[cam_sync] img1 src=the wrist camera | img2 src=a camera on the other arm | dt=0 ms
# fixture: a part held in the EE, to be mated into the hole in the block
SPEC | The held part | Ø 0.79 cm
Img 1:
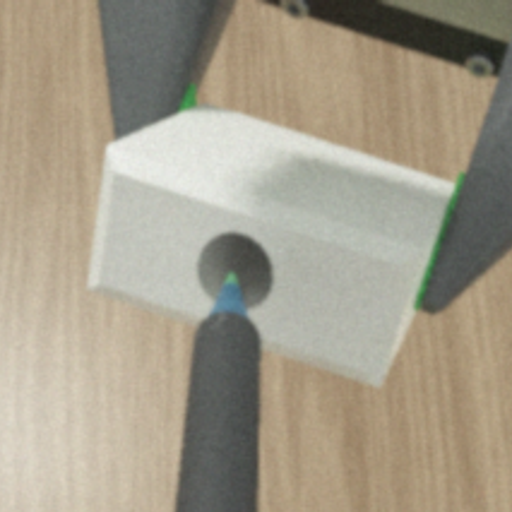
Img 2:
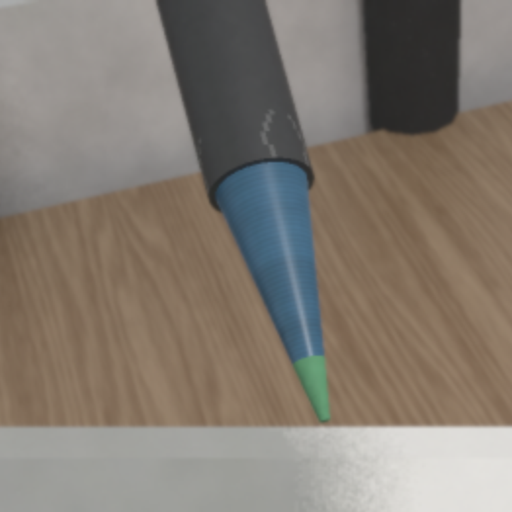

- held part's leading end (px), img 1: [231, 275]
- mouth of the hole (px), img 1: [235, 273]
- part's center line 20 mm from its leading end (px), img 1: [226, 352]
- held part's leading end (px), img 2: [324, 421]
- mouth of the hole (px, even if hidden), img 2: [323, 437]
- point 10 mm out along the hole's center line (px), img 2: [322, 295]
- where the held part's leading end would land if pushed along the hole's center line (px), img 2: [324, 437]
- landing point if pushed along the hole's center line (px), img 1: [234, 273]
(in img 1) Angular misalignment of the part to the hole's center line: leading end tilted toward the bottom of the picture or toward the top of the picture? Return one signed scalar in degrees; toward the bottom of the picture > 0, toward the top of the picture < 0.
-10.2
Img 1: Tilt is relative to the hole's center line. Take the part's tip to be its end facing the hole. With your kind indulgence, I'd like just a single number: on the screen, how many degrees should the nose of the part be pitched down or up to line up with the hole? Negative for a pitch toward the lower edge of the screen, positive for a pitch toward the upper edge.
-10.2°
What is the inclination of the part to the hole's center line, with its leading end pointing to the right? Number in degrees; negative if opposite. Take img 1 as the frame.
-13.1
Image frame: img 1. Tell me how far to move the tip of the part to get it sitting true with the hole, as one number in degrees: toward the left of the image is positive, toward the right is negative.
-13.1°
